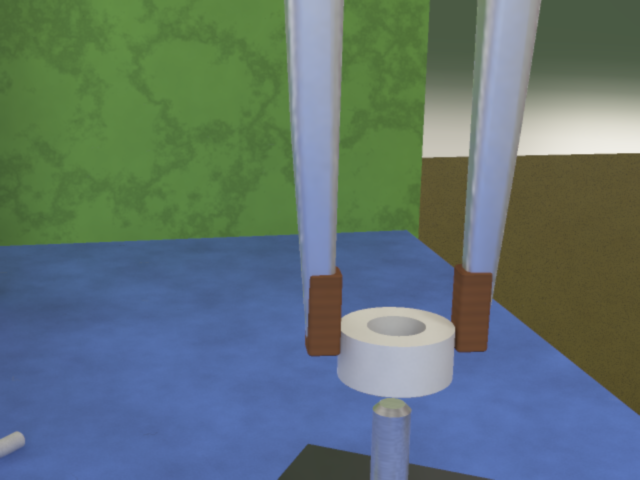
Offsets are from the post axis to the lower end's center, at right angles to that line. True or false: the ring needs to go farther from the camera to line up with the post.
True
